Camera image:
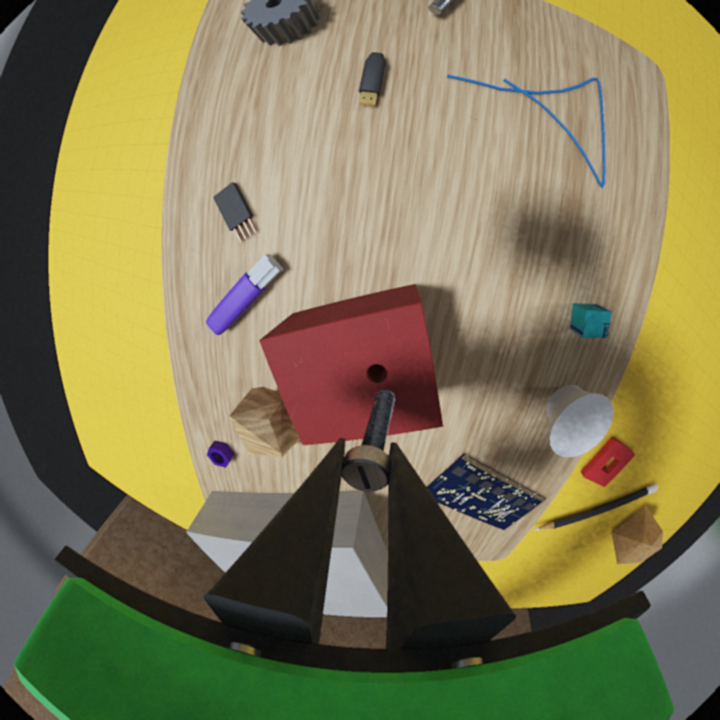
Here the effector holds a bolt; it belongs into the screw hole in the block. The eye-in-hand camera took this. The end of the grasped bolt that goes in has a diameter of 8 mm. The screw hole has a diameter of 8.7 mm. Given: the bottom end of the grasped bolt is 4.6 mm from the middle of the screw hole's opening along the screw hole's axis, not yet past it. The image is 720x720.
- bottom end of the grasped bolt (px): x=385, y=397
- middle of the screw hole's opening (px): x=376, y=373
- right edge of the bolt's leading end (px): x=394, y=398
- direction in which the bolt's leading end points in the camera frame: [0.21, -0.46, 0.86]
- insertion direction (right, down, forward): [0.13, -0.40, 0.91]
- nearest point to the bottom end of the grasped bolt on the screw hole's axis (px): x=376, y=378
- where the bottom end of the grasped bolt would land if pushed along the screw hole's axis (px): x=386, y=391
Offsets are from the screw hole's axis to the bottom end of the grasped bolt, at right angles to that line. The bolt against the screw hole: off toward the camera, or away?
away
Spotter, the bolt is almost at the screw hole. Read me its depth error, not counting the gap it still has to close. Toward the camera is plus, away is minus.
-7.9 mm
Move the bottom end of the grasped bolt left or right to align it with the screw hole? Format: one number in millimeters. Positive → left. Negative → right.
4.8
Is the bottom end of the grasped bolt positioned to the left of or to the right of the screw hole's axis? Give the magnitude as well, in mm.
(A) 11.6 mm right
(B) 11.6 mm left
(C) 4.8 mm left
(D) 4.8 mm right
D
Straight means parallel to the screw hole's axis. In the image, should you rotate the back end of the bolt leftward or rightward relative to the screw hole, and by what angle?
Rightward, 5°
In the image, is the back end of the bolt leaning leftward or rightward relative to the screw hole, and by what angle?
Leftward, 5°
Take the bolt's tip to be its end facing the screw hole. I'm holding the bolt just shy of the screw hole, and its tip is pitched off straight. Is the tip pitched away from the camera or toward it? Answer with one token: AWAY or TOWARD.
TOWARD
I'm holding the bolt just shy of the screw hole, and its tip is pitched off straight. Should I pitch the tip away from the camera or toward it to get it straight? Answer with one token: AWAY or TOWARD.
AWAY
